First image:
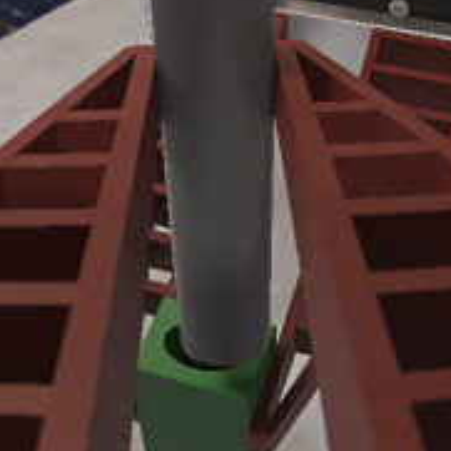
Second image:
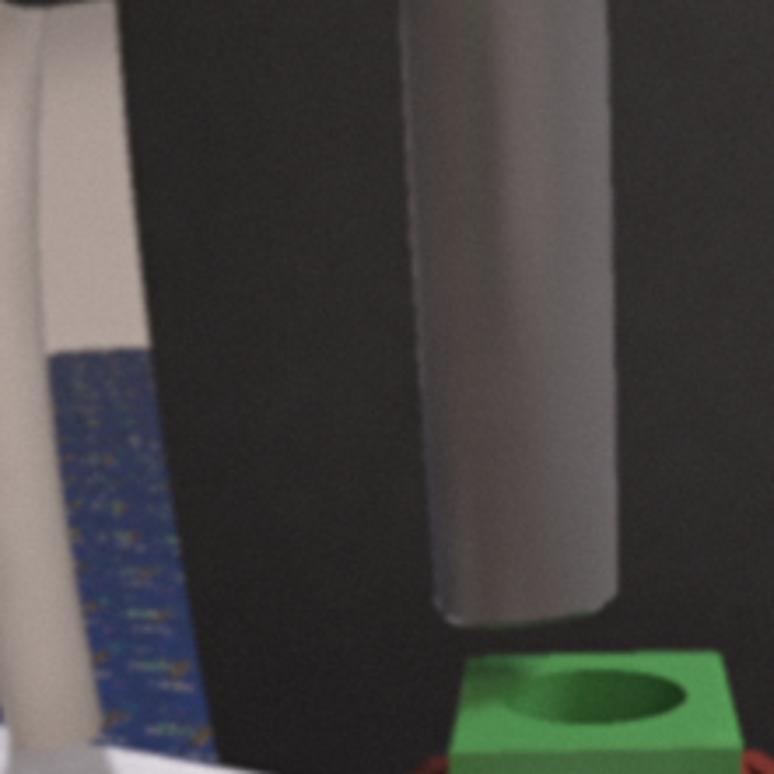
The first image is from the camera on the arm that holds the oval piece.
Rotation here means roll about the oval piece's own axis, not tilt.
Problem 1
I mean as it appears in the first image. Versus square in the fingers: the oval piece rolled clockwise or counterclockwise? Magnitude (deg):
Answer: 0 degrees
